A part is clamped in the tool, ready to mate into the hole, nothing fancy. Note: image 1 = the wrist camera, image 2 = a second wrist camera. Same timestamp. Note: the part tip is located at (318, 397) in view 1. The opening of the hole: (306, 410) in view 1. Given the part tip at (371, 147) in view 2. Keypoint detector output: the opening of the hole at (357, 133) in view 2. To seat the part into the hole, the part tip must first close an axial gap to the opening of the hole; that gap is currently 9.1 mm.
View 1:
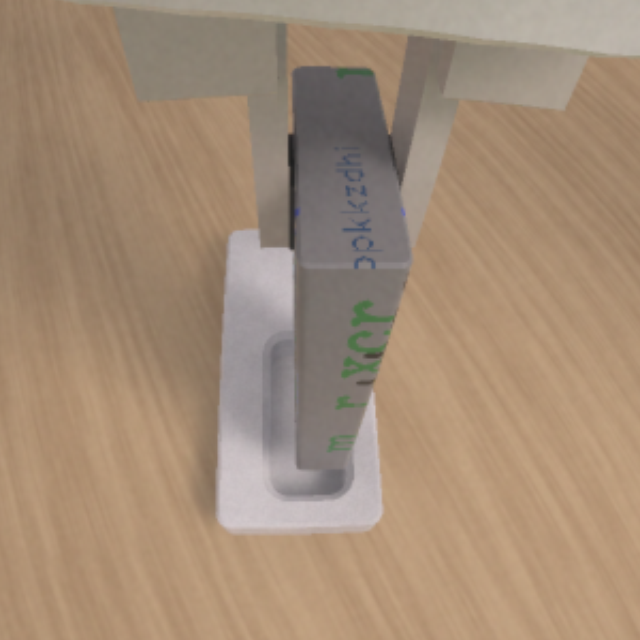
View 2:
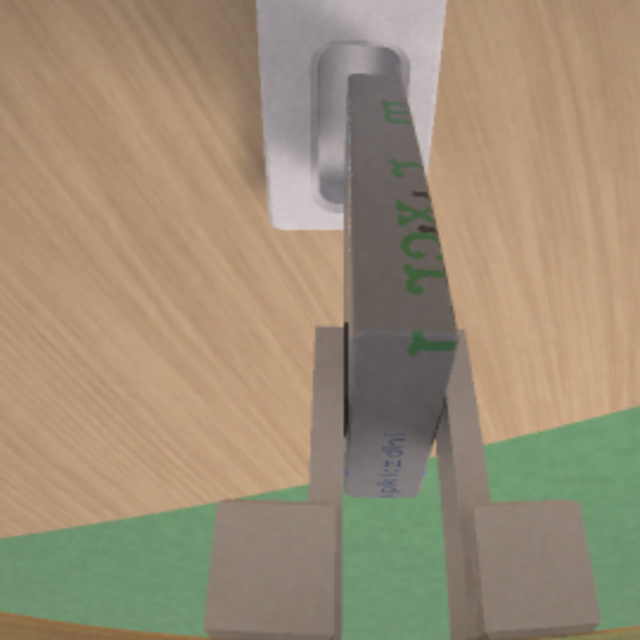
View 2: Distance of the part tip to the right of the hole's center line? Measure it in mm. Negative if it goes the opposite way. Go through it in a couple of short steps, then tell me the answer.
Tip at (371, 147), hole at (357, 133)
Gap along the axis ≈ 9.1 mm
Pushed straight in, it lands at (370, 132)
Its miss has a component of 12.2 px right
Scale that way ≈ 3.73 px/mm
Offset = 12.2 / 3.73 = 3.3 mm
Answer: 3.3
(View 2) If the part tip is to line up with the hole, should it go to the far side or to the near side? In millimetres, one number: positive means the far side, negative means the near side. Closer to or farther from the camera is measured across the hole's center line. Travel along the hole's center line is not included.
0.0
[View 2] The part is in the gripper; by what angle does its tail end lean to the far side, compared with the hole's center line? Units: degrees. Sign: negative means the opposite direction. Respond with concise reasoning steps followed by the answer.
Tip at (371, 147)
50 mm back along its center line: (381, 268)
If it were straight, that would be at (381, 268)
The difference has a component of 0.3 px to the near side
At about 4.04 px/mm, that's 0.3 / 4.04 = 0.1 mm
Its tail end leans asin(0.1 / 50) = 0° that way
Answer: 0
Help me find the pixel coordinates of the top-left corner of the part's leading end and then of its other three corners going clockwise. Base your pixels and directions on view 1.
(294, 333), (337, 332), (345, 467), (297, 469)
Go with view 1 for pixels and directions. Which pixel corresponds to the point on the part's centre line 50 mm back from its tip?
(329, 297)
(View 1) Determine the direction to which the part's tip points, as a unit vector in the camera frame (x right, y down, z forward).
[0.00, 0.47, 0.89]
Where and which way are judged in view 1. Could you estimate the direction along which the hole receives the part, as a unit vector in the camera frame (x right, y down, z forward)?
[0.00, 0.46, 0.89]
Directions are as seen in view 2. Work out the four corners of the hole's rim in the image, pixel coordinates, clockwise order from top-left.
(317, 47), (404, 49), (391, 208), (318, 207)
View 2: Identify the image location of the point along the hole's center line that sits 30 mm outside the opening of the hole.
(360, 190)
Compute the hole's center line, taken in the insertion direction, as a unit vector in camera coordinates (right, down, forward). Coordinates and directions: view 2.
[0.02, -0.77, 0.64]
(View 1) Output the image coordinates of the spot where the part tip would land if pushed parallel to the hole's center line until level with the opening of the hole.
(317, 409)
